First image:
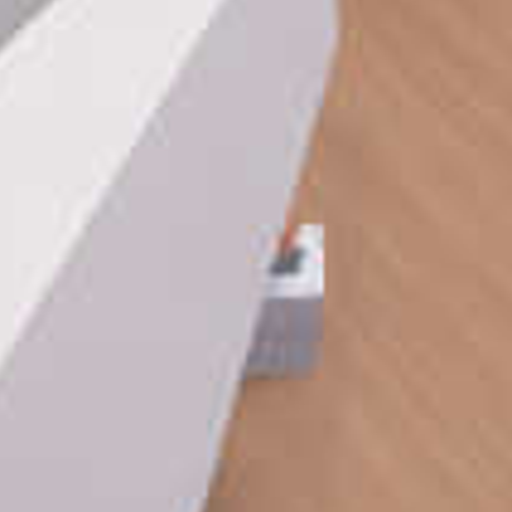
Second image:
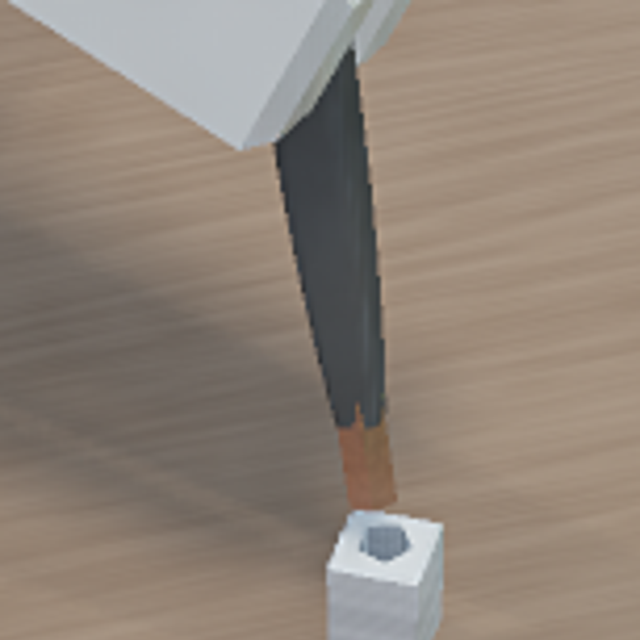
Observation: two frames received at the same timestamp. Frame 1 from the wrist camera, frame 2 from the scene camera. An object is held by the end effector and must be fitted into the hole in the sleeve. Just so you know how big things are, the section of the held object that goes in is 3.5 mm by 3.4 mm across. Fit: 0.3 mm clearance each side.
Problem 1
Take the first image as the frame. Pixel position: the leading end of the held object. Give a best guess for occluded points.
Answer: [279, 239]

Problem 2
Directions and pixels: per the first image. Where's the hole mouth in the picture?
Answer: [280, 258]

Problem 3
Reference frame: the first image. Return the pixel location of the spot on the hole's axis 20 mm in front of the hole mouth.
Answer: [298, 84]

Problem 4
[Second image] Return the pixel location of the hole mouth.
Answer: [385, 542]

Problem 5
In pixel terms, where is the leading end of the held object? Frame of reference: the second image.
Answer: [373, 501]

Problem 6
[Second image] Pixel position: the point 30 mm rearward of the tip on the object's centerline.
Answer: [316, 118]

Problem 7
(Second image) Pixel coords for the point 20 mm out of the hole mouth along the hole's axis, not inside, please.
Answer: [385, 336]

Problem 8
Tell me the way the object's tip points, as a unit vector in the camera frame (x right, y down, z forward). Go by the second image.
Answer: [0.18, 0.78, 0.60]

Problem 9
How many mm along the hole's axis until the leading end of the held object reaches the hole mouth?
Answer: 3.5 mm

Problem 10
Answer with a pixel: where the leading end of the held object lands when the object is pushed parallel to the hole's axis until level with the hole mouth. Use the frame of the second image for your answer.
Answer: [373, 536]

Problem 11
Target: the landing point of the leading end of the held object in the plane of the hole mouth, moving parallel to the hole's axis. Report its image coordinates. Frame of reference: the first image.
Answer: [276, 268]

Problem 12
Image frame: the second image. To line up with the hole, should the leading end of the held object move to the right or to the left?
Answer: right

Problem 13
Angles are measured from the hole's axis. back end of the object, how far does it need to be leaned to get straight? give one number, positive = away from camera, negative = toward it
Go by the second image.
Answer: -16.1°

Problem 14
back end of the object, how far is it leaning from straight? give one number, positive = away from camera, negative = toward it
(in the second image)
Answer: +16.1°

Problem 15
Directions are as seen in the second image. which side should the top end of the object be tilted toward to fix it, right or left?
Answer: right

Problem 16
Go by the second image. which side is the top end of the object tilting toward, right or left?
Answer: left

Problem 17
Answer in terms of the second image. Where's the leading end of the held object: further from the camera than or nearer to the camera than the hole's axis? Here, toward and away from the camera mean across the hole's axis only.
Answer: further

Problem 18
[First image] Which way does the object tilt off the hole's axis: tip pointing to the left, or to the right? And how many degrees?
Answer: Hard to tell from this view: probably between 7.0° left and 21.0° right. I'd look again from closer, or from another side.
